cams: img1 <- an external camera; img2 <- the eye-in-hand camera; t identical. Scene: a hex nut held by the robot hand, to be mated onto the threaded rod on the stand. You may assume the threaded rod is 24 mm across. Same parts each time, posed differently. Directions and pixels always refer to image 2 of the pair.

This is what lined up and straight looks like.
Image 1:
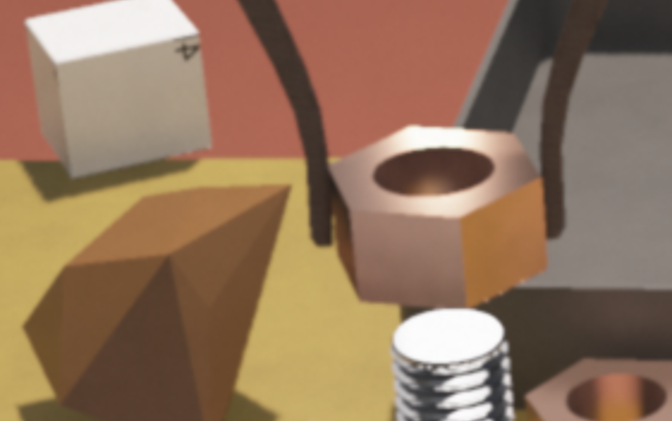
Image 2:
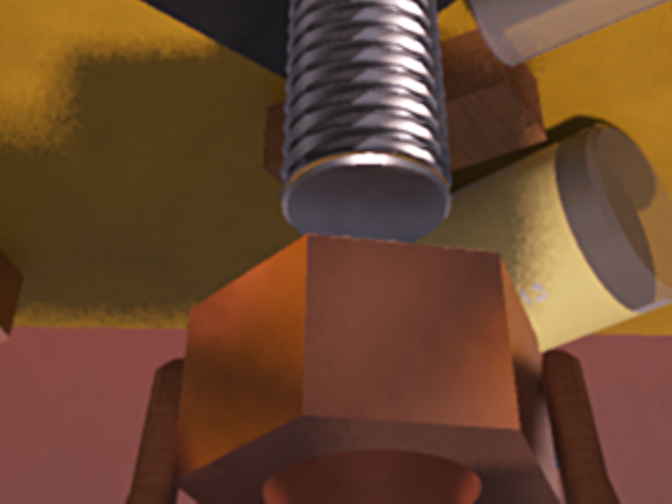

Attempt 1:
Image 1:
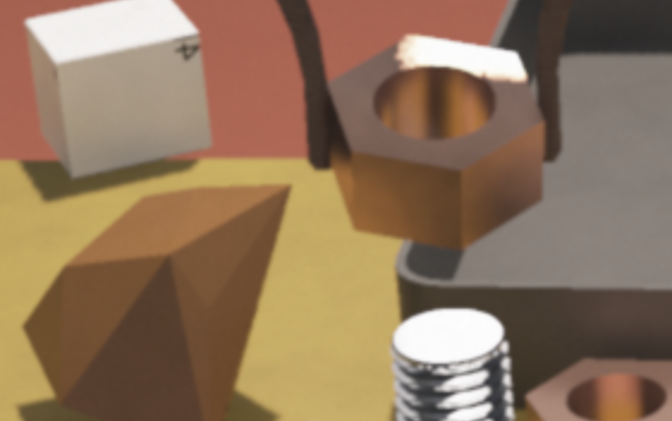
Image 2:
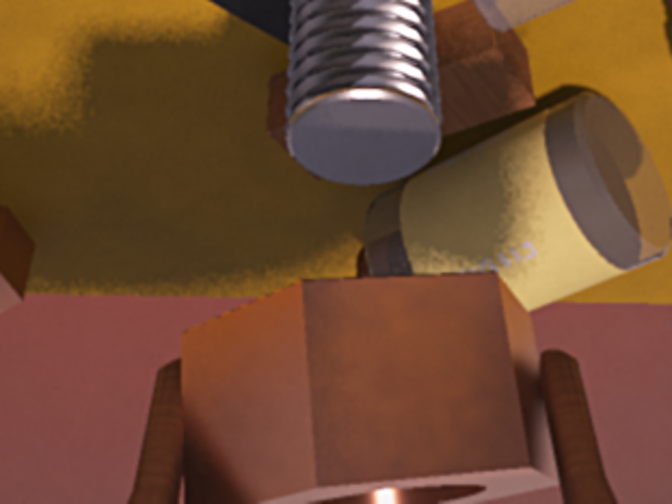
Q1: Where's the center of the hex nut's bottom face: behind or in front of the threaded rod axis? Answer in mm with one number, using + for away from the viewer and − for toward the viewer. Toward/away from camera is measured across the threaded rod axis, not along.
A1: -6
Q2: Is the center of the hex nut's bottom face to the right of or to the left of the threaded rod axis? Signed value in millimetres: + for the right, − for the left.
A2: -1
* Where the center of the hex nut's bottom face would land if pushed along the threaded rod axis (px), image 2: (360, 117)
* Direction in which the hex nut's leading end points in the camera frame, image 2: [-0.11, -0.85, 0.51]

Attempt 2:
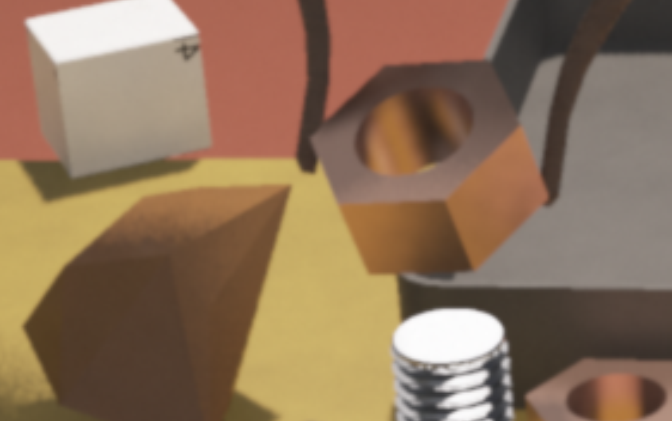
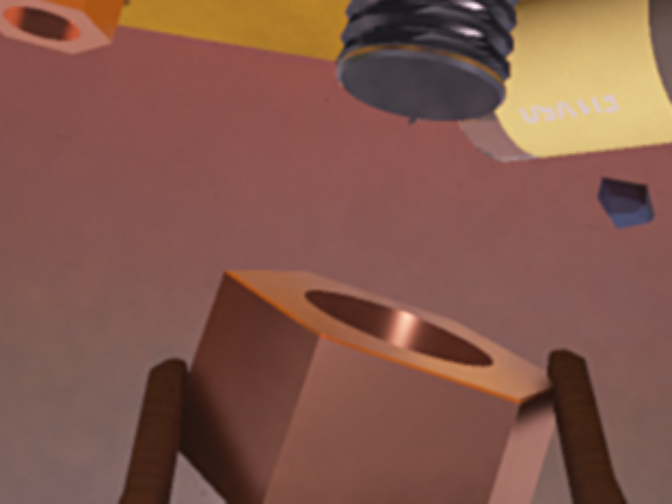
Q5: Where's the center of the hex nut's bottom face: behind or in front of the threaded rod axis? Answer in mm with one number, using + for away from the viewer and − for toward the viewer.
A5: 1
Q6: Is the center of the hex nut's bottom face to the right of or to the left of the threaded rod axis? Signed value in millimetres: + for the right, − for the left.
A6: 2
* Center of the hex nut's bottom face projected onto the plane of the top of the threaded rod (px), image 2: (431, 96)
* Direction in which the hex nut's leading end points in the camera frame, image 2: [0.33, -0.94, 0.13]

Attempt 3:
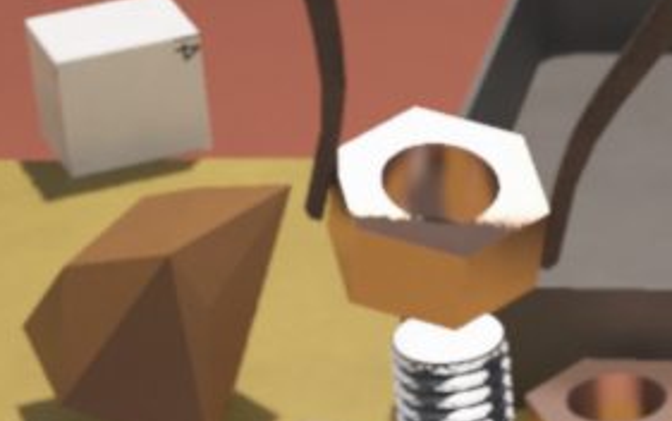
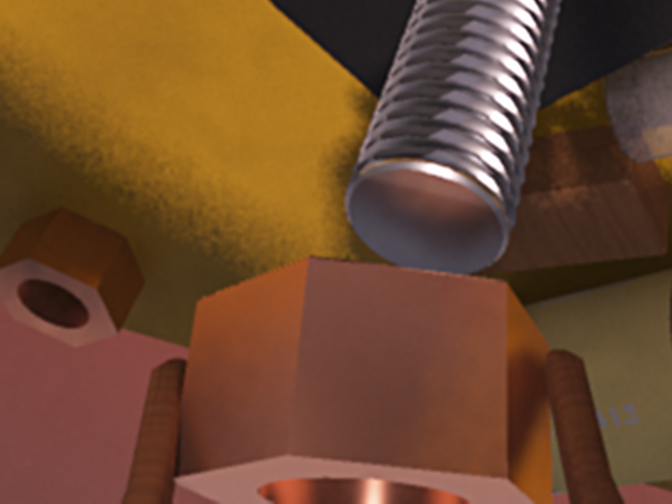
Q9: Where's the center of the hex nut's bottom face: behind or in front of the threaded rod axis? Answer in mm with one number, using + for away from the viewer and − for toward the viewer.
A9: -1
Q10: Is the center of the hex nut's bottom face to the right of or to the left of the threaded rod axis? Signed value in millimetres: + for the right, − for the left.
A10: -2
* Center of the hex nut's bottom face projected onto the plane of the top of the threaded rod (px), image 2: (409, 215)
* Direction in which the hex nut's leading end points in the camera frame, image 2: [0.06, -0.81, 0.58]

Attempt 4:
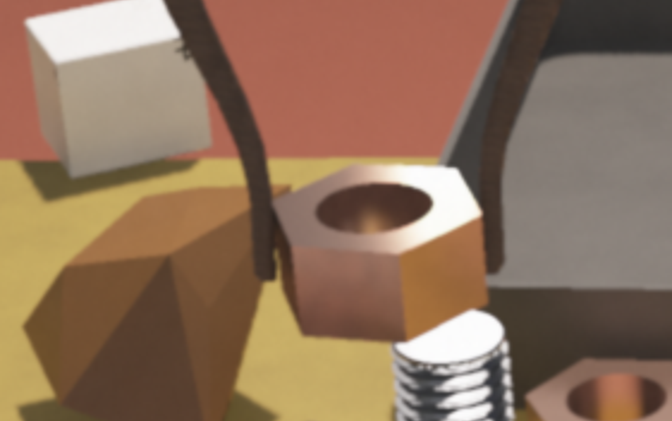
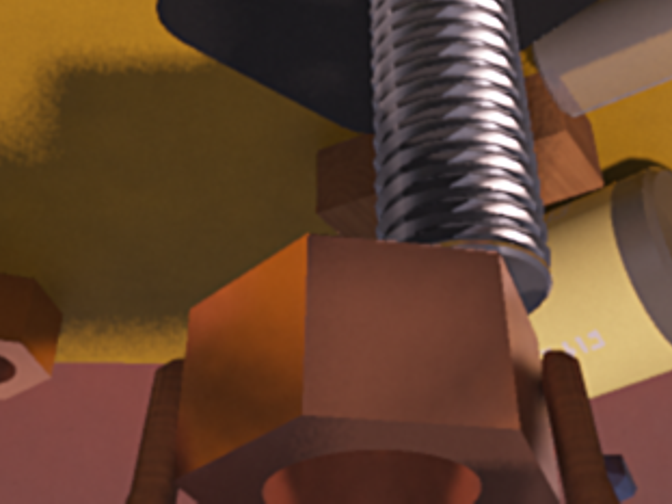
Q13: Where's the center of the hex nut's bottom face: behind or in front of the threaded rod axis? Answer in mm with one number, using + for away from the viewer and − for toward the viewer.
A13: -6
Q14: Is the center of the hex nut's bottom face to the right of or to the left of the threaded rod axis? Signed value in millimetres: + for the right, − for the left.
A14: -13
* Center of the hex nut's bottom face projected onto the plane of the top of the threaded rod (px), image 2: (368, 275)
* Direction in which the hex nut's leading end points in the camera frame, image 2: [-0.03, -0.71, 0.70]
